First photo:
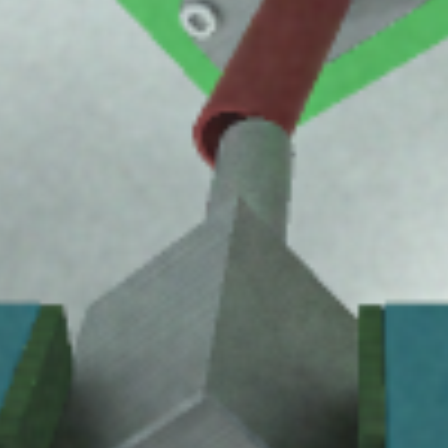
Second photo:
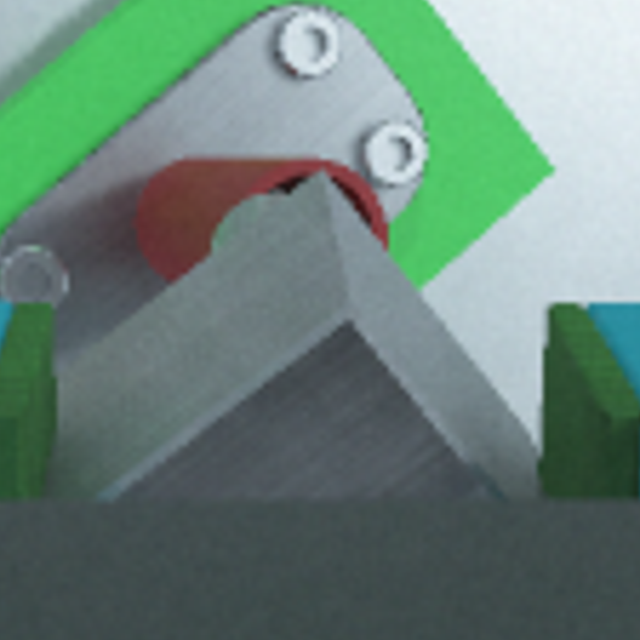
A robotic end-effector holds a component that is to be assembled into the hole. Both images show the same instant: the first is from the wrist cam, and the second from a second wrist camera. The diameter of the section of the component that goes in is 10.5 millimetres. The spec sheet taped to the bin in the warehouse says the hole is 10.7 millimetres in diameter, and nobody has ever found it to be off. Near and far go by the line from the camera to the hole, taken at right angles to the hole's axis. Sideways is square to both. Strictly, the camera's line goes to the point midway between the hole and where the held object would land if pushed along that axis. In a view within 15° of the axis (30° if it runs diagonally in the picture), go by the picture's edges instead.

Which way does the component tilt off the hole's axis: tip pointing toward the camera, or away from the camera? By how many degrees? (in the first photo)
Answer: Away, 15.2 degrees

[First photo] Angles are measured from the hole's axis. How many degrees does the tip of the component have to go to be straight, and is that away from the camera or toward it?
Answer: 15.2°, toward the camera

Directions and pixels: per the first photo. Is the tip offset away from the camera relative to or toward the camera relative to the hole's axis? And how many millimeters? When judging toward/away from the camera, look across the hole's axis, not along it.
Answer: Toward, 3 mm

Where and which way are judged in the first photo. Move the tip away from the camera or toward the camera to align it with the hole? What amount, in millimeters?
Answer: Away, 3 mm

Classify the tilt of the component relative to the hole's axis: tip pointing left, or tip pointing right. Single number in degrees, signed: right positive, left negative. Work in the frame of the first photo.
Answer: -7.0

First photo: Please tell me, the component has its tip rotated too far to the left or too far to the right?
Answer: Too far to the left.
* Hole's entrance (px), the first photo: (237, 143)
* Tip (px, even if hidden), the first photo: (257, 151)
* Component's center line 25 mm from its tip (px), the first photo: (242, 243)
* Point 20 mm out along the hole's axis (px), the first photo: (192, 234)
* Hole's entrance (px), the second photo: (311, 239)
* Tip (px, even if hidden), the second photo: (275, 254)
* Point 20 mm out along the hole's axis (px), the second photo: (382, 249)
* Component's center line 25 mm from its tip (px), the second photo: (284, 337)
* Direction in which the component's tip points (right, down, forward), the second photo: [-0.03, -0.34, 0.94]
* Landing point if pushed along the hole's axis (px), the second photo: (267, 253)
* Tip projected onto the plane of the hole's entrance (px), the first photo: (262, 140)

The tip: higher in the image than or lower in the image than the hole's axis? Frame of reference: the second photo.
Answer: Lower

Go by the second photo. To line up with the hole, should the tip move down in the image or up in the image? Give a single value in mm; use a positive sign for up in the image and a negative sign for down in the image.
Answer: +1

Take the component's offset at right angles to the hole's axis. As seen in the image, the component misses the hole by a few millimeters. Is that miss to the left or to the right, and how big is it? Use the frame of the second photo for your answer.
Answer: To the left, 4 mm

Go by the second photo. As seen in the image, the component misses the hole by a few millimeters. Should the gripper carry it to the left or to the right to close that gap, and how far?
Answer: To the right, 4 mm
